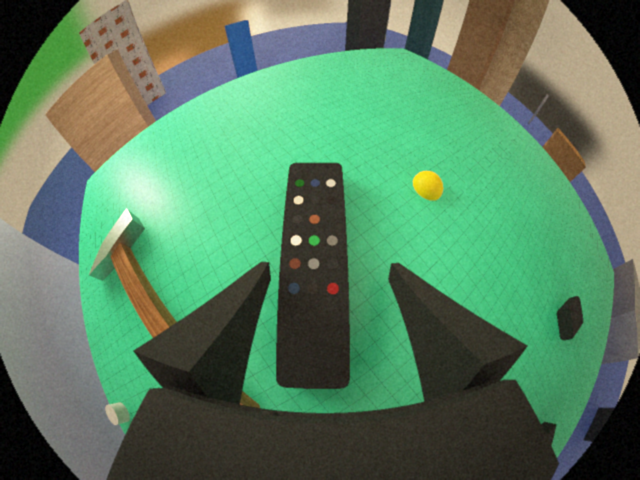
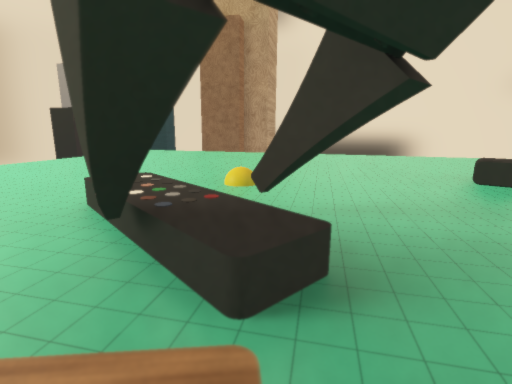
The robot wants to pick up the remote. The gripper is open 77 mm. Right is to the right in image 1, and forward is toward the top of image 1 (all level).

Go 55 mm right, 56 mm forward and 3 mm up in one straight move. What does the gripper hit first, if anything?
The remote
